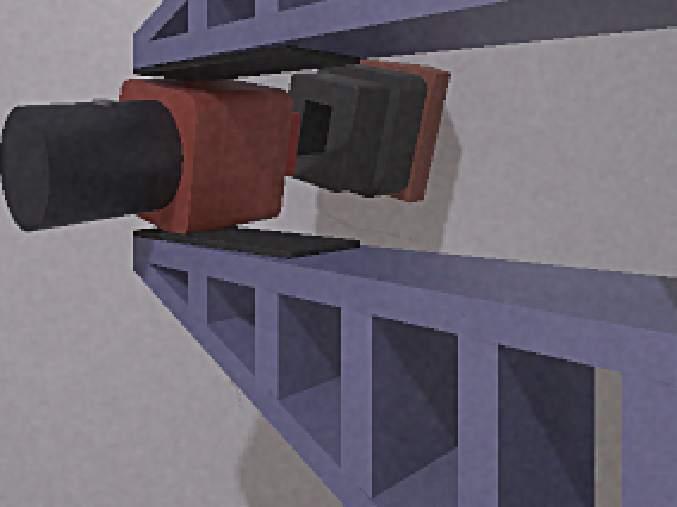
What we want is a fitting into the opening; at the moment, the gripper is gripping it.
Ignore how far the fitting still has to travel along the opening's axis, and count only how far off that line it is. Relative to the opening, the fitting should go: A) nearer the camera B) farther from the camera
B
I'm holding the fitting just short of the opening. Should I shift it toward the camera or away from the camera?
I should shift it away from the camera.
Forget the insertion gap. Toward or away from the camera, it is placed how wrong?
Too much toward the camera
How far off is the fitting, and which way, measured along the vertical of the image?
1.2 mm toward the bottom
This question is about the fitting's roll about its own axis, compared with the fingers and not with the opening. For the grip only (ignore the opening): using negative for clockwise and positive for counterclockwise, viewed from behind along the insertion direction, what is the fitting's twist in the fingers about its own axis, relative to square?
-13°
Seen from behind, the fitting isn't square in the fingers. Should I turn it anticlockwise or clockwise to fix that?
anticlockwise
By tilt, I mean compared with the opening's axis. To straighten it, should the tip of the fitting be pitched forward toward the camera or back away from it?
The tip should be pitched back away from the camera.
